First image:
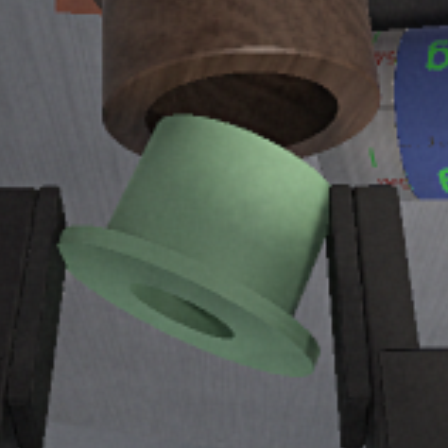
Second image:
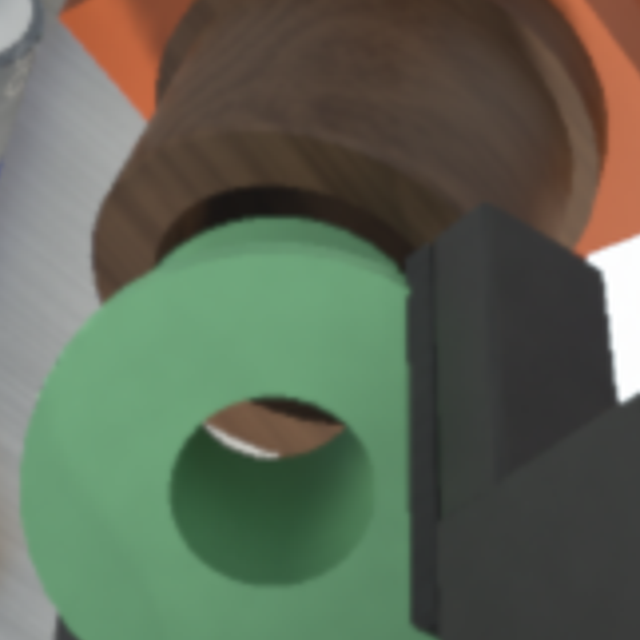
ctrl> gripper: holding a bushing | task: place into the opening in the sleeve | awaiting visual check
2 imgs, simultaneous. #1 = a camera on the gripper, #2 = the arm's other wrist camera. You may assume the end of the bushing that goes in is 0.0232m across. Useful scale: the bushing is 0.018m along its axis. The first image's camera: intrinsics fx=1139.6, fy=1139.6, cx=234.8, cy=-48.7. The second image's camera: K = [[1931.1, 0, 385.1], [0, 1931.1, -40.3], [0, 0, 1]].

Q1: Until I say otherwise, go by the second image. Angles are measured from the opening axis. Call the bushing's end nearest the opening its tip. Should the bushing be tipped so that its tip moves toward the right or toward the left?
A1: Its tip should move toward the right.

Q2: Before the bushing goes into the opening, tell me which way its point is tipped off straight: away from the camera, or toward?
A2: Away

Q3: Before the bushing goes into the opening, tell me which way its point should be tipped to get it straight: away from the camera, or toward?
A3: Toward
